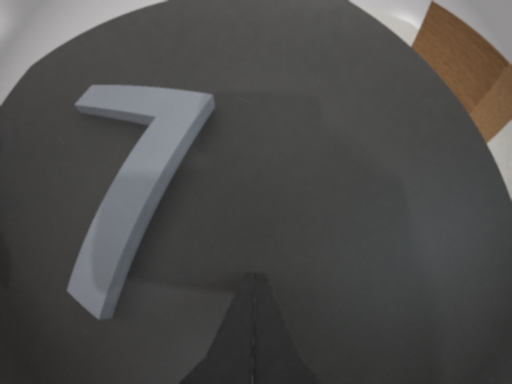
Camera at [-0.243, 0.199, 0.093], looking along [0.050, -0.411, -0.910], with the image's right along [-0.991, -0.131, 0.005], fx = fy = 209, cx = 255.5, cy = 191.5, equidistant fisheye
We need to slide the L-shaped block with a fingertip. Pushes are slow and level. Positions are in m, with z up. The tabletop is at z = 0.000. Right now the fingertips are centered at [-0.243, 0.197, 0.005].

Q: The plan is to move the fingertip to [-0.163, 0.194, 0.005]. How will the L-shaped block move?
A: It slides, and turns clockwise by about 15° (seen from above).
